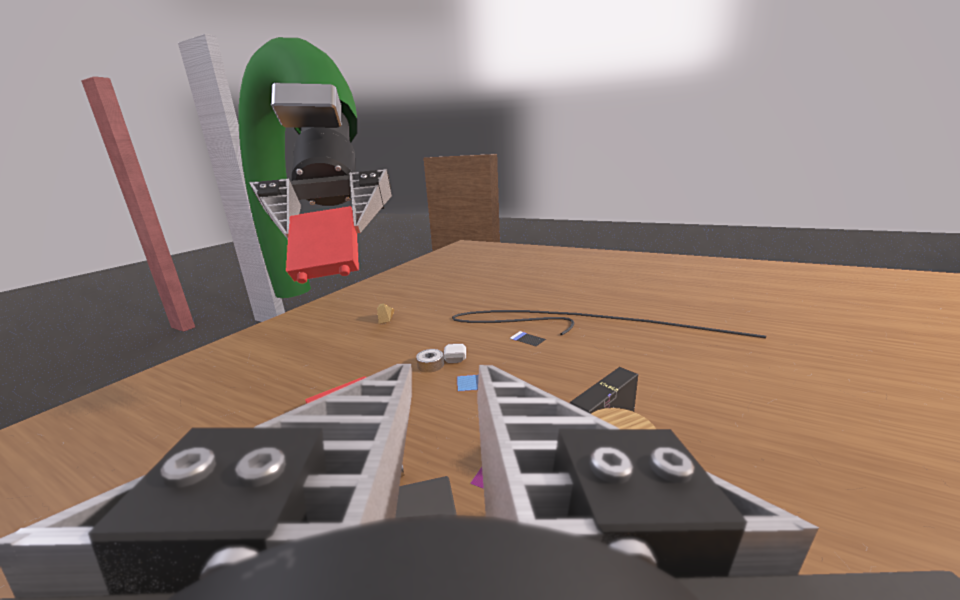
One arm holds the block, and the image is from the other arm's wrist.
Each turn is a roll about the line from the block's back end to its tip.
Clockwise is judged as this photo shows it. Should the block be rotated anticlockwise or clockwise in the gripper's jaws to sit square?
Clockwise
